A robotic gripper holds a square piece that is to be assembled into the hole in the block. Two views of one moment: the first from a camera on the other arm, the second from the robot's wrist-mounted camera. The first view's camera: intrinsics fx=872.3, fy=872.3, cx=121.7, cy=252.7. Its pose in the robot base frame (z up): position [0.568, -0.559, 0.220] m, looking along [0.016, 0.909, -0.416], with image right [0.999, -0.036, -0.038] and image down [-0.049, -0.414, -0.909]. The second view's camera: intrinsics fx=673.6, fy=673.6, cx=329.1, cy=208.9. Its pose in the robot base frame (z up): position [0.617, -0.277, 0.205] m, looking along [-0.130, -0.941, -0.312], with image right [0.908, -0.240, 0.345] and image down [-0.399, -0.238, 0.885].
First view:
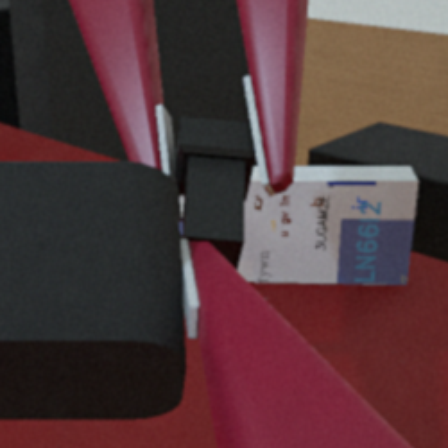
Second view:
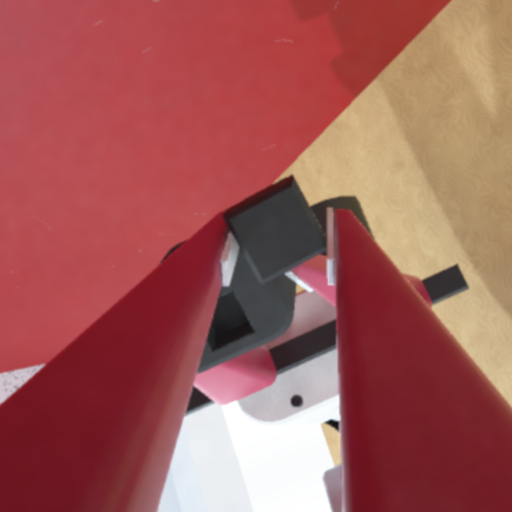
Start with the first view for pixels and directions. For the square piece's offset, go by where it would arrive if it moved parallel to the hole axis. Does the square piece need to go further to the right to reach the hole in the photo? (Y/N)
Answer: N
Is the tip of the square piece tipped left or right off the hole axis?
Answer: Left
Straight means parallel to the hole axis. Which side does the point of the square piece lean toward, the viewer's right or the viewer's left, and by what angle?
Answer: The viewer's left, 5°
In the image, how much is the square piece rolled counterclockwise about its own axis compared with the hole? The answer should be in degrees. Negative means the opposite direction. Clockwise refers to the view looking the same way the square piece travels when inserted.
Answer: 2
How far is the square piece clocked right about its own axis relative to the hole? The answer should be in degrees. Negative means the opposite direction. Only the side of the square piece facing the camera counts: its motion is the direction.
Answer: 2
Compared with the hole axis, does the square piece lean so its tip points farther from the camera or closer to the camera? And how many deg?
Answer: Closer, 2°
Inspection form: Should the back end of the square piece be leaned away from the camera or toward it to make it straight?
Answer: The back end should be leaned 2° toward the camera.
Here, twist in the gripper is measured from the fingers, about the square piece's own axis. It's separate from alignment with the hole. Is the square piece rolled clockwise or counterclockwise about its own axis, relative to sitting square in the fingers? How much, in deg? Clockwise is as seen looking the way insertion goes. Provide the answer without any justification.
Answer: Counterclockwise, 27°
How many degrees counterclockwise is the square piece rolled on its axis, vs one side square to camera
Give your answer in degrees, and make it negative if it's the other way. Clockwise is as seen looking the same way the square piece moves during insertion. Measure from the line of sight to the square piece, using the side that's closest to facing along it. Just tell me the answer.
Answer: 5
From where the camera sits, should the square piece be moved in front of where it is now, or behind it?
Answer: in front
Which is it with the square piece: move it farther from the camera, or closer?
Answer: Move it closer to the camera, 20 mm.
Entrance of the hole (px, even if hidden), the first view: x=74, y=194
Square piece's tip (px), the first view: x=211, y=256
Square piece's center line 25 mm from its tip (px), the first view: x=214, y=154
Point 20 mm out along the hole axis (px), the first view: x=77, y=104
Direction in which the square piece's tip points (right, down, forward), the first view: [-0.09, 0.80, -0.59]
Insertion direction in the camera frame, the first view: [0.00, 0.83, -0.57]
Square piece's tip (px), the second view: x=276, y=208
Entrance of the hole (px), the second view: x=222, y=321
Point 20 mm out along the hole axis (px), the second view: x=208, y=360
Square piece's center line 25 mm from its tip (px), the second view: x=277, y=230
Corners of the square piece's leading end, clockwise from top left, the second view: x=244, y=198, x=286, y=176, x=308, y=217, x=267, y=239
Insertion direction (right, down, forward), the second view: [-0.02, -0.23, 0.97]
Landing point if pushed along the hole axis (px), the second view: x=276, y=207
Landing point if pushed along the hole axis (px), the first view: x=211, y=259
